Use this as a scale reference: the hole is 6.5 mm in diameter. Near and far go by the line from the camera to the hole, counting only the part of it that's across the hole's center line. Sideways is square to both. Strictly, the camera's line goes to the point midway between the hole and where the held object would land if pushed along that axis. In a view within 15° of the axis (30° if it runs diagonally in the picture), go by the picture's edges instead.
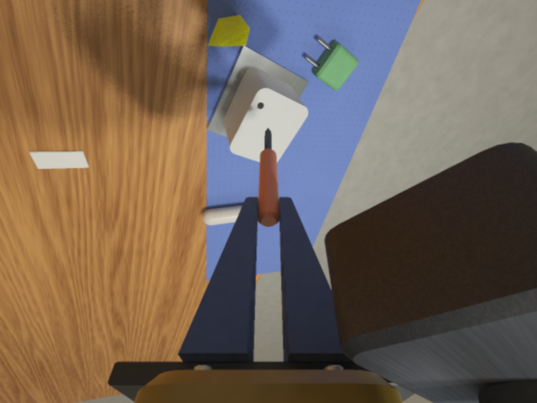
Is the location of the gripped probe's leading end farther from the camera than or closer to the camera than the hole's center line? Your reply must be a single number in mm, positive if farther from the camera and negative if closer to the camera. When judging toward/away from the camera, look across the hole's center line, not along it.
0

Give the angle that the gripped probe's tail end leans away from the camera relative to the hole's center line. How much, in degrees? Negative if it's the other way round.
-8

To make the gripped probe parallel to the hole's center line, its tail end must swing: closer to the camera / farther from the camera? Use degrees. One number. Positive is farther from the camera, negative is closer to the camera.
8
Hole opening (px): [260, 105]
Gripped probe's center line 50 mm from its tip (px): [268, 162]
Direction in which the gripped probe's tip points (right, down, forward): [0.00, -0.67, 0.74]
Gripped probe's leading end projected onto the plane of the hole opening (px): [258, 107]
